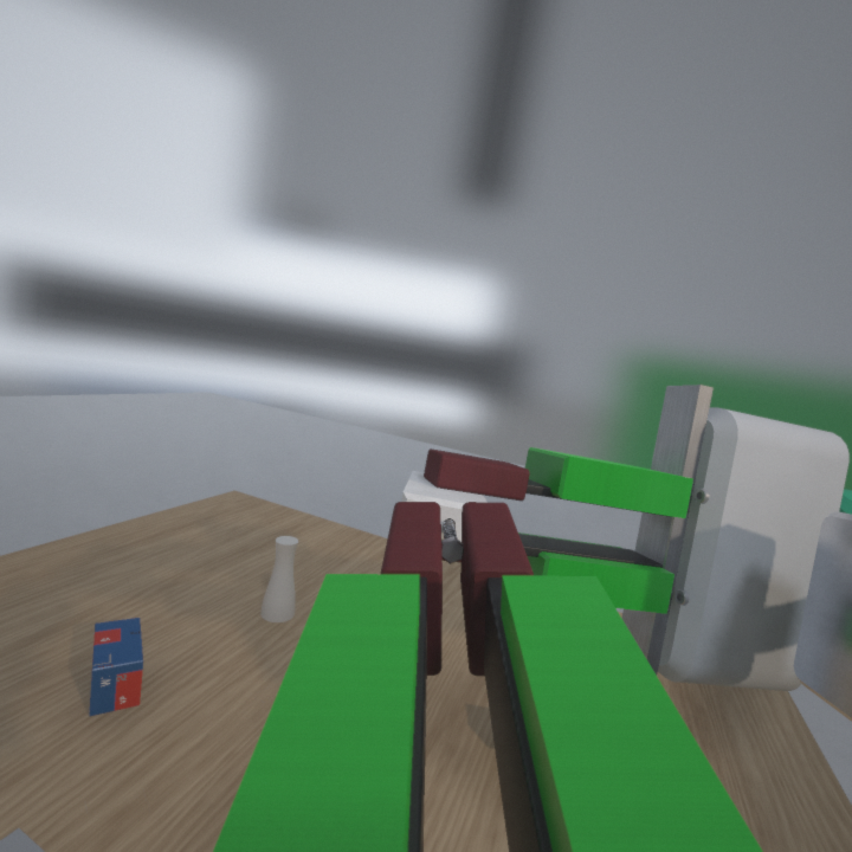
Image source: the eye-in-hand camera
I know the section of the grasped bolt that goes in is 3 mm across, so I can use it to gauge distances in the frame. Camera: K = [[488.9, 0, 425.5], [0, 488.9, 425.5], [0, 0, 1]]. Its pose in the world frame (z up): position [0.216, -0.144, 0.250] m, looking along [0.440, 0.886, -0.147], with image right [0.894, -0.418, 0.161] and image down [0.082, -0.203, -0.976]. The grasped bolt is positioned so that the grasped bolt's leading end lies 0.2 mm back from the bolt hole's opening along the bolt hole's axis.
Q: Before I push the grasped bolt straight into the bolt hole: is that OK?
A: Yes. It's lined up and straight, so guide it straight in.
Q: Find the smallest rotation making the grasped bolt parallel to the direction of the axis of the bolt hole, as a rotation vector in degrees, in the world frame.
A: [1, 0, 0]
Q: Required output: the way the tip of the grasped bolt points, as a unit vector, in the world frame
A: [0.46, 0.88, -0.14]
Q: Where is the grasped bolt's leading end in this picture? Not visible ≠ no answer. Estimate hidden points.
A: (448, 524)
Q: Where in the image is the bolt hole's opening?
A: (449, 524)
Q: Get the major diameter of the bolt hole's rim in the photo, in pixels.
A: 13 px
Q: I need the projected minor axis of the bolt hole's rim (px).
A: 13 px
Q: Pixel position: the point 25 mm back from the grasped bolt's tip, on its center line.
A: (451, 549)
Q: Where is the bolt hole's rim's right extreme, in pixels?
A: (455, 524)
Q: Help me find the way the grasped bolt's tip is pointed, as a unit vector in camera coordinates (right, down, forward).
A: [0.02, 0.00, 1.00]
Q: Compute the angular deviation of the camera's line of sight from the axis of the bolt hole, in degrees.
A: 12°
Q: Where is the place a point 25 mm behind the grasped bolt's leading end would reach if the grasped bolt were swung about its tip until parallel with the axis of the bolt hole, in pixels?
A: (452, 550)
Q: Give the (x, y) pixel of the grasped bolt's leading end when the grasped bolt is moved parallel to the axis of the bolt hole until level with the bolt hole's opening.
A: (448, 524)
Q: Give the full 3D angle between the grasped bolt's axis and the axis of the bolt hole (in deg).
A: 1°
